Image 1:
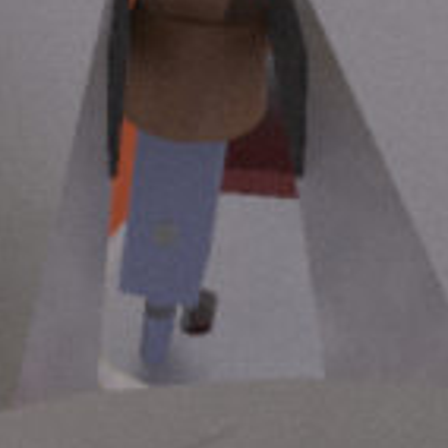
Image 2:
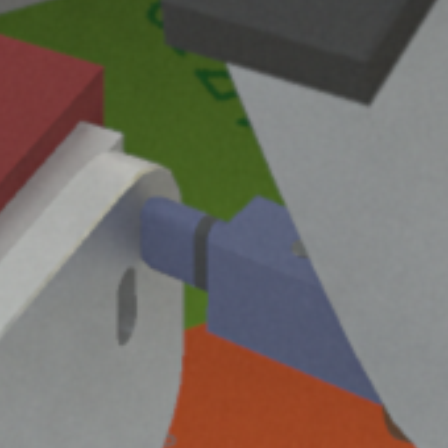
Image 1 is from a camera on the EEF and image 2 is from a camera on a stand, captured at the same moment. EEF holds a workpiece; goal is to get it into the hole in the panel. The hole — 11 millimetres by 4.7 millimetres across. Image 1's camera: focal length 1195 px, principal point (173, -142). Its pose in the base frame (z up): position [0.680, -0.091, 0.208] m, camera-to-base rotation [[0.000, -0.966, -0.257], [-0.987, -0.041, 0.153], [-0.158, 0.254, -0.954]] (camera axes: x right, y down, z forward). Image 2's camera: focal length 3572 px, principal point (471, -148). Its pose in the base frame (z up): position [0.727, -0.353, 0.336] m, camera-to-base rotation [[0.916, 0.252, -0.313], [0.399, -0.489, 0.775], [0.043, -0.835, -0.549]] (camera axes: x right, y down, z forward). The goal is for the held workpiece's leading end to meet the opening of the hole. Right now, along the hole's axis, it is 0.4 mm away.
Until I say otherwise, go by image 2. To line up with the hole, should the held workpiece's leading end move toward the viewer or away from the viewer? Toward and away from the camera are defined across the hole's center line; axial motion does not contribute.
away
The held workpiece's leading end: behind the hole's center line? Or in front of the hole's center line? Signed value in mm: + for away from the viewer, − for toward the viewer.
-2.3
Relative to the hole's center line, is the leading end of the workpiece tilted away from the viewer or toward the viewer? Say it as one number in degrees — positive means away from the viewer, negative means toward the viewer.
+6
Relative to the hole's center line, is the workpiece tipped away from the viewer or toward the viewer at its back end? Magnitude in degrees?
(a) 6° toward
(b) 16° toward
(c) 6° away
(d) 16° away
a
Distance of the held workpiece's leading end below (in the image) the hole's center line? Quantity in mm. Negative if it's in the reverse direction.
-9.3
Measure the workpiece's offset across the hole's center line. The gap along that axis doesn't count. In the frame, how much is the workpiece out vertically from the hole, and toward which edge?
9.3 mm, toward the top edge
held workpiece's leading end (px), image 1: (156, 343)
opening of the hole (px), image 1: (199, 311)
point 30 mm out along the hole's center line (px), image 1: (200, 120)
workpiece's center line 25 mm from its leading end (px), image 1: (177, 183)
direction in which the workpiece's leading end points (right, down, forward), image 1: [-0.12, 0.95, 0.29]
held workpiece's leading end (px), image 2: (148, 228)
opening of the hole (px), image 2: (126, 306)
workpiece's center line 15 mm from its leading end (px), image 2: (256, 273)
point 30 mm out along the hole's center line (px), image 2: (359, 383)
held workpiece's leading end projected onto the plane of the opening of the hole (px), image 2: (145, 227)
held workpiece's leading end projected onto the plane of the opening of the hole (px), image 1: (156, 345)
